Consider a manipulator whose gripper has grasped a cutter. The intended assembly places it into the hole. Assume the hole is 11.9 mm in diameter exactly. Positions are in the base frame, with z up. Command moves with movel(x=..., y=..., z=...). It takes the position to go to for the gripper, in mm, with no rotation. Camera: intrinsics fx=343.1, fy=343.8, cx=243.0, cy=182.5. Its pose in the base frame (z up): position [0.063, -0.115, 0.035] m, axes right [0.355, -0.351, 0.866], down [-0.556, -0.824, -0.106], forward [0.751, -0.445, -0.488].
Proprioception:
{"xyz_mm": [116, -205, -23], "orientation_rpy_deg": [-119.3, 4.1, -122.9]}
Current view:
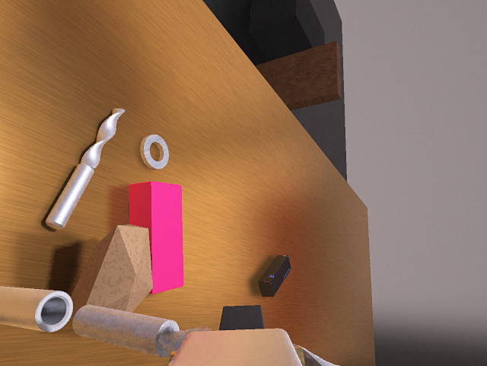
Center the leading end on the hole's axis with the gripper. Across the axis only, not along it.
movel(x=119, y=-207, z=-23)
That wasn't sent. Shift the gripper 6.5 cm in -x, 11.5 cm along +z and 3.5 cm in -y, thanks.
movel(x=51, y=-240, z=92)
